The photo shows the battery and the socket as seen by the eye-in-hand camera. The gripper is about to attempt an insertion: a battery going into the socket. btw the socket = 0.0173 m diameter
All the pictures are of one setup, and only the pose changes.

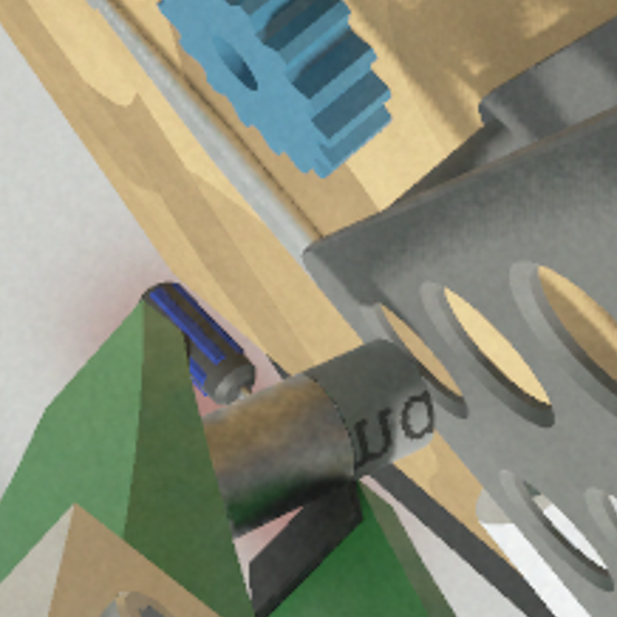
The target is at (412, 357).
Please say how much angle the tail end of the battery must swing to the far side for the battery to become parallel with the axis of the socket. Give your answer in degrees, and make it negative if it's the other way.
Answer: 17
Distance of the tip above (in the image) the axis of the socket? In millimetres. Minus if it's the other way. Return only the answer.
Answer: -2
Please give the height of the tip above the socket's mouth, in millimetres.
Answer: 5 mm

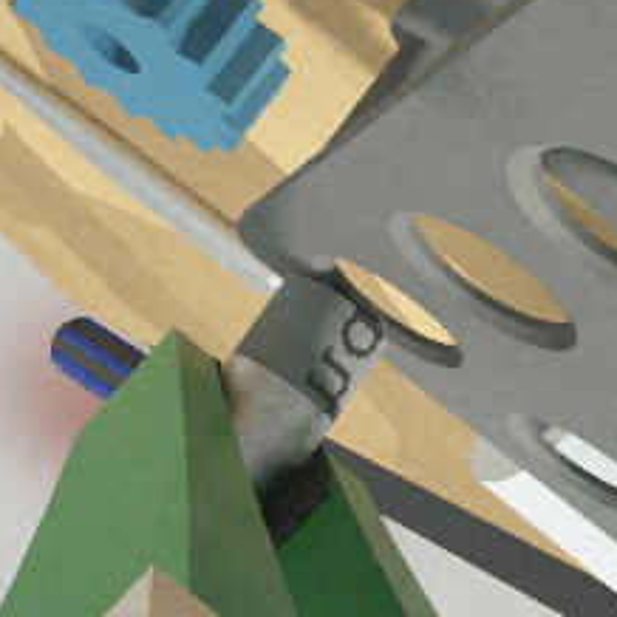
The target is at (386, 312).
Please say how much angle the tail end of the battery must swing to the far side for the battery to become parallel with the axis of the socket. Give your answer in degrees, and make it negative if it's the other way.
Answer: -1
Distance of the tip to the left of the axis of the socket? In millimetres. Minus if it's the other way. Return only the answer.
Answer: 5
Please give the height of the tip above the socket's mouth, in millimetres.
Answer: 0 mm

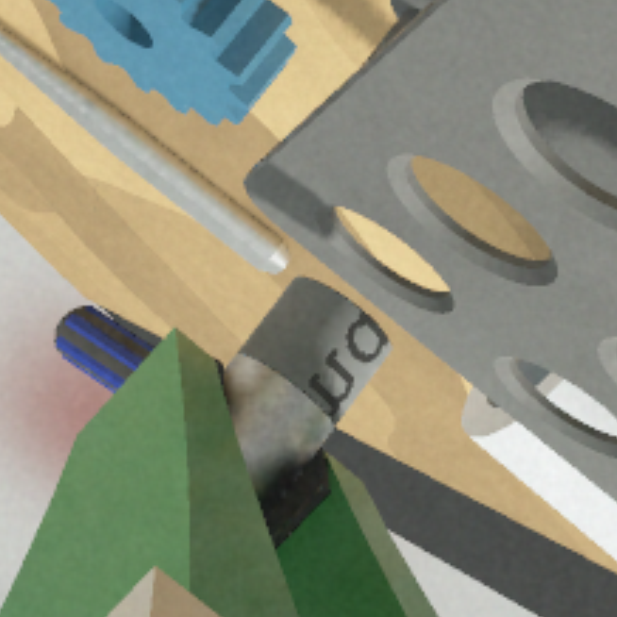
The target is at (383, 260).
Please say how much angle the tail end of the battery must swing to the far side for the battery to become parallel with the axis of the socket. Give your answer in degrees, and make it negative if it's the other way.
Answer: 0
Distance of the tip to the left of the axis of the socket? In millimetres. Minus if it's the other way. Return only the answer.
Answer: 0
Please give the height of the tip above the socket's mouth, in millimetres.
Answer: 8 mm

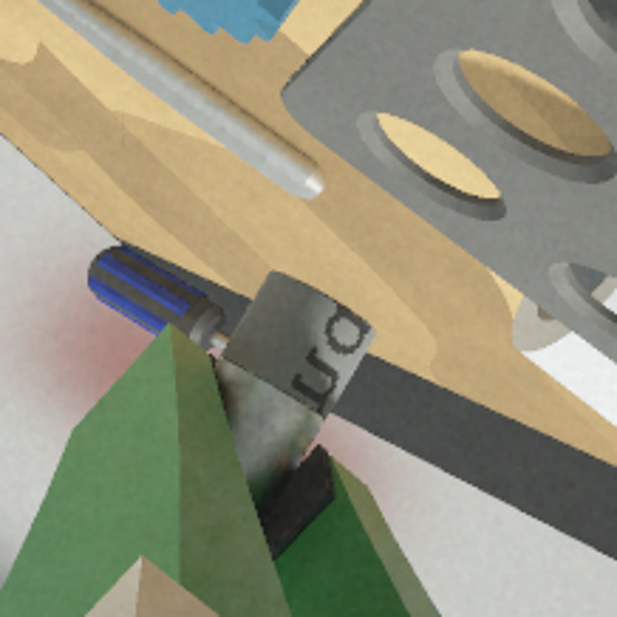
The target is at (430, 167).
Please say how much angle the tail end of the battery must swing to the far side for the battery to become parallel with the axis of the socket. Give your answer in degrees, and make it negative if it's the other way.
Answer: -5
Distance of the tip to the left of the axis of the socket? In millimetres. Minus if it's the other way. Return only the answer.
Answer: 1
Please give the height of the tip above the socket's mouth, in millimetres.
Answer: 19 mm

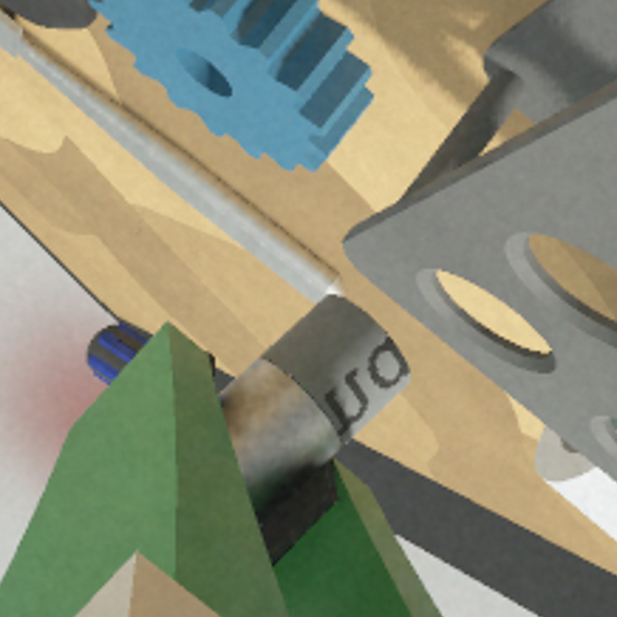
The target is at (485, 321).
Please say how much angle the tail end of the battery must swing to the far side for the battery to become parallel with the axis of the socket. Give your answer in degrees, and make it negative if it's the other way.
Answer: 3
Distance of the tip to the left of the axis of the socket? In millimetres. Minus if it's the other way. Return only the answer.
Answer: 10
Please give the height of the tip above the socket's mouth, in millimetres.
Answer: 11 mm

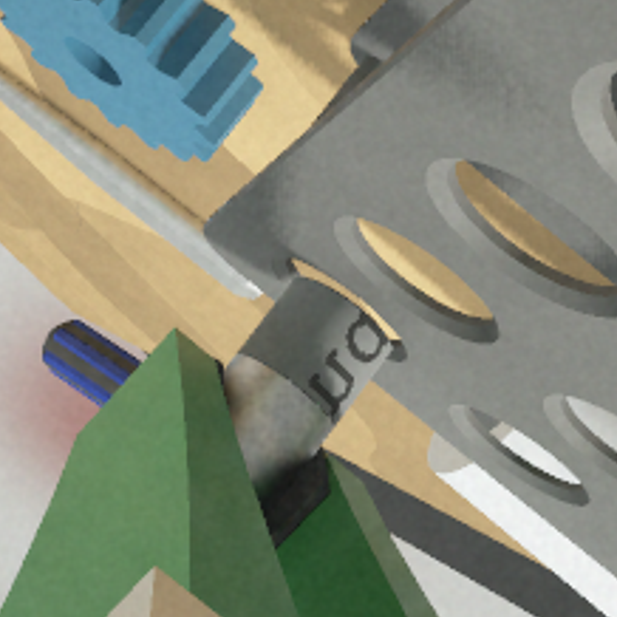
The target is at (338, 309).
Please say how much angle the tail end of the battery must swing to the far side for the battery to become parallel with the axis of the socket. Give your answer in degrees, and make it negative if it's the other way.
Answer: 0
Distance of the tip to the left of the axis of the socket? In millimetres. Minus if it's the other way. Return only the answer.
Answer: -1
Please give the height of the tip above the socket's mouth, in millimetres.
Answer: 1 mm

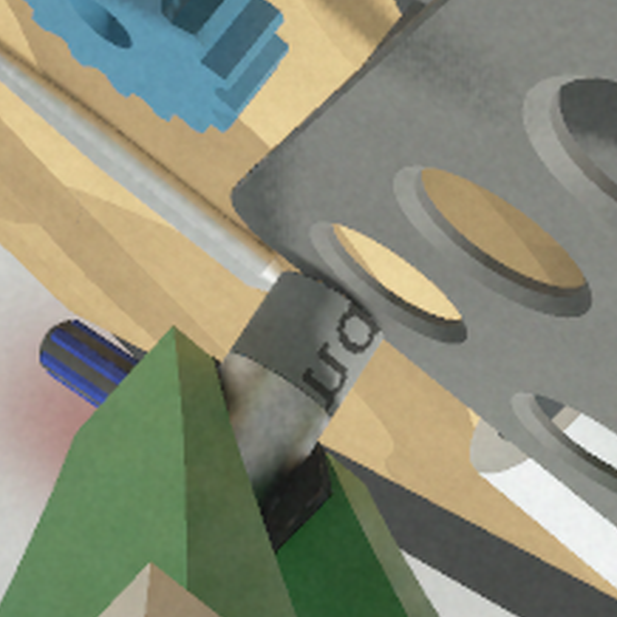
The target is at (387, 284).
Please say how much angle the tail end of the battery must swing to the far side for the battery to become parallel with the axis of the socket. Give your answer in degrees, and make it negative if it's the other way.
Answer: -1
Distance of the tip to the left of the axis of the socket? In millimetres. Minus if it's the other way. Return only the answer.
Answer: 3
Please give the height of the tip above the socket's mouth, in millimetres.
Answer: 1 mm

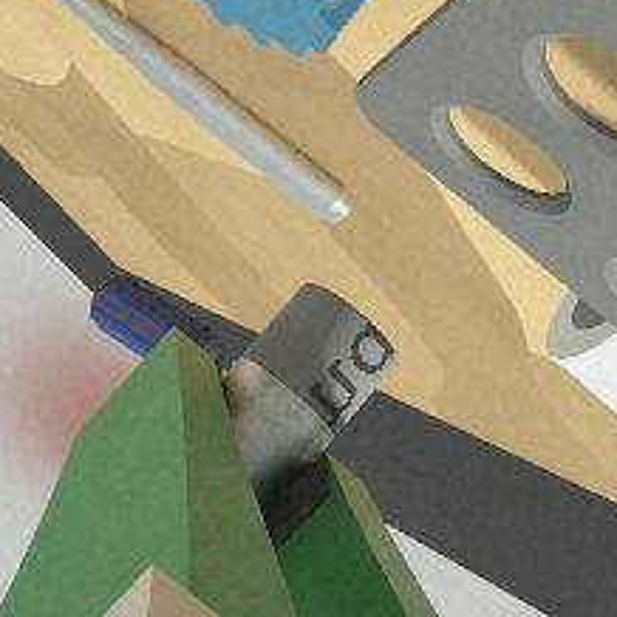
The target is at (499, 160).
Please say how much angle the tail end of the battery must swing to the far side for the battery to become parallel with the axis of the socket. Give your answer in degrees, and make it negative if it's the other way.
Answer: -2
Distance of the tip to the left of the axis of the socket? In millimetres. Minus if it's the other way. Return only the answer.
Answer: 3
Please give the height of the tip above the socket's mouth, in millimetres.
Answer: 27 mm
